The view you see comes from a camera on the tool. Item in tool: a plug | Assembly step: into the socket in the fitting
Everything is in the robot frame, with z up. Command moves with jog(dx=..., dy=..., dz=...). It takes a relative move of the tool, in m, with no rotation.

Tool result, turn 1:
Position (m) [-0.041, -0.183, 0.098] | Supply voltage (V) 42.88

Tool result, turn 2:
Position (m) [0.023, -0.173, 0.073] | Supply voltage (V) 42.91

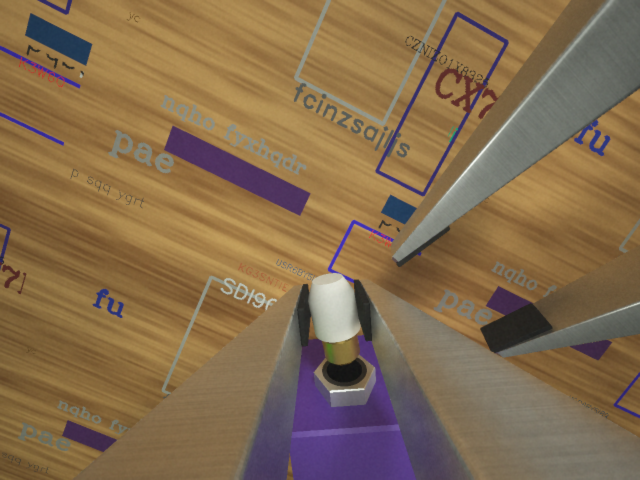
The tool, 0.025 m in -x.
jog(dx=-0.025, dy=0.000, dz=0.000)
